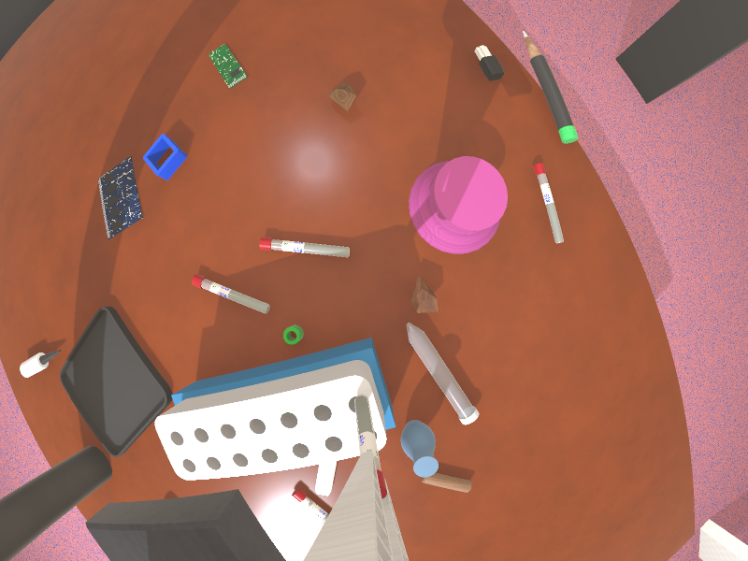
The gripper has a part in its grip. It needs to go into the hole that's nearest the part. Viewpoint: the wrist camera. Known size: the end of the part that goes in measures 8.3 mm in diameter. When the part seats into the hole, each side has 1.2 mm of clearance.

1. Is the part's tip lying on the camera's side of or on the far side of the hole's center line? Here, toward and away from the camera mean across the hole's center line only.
camera's side
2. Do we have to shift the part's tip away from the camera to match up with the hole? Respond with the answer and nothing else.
yes
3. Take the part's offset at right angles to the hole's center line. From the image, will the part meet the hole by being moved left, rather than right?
Yes
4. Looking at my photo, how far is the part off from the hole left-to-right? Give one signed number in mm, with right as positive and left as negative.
+1.9 mm
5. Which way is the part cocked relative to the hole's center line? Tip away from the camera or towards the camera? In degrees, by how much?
towards, 12.1°
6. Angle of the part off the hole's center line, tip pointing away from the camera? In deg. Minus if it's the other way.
-12.1
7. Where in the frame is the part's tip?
x=361, y=399
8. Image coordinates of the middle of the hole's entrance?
x=357, y=404
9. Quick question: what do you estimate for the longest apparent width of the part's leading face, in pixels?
13 px
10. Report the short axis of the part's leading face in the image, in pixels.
11 px
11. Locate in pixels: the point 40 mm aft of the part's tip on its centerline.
x=367, y=443
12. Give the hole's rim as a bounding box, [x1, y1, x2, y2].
[348, 396, 366, 413]
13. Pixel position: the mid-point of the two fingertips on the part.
x=373, y=467
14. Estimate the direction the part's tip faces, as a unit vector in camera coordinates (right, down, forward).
[-0.10, -0.21, 0.97]
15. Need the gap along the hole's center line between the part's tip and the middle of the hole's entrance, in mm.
2.2 mm
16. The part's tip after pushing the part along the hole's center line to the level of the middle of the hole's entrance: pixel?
x=361, y=398
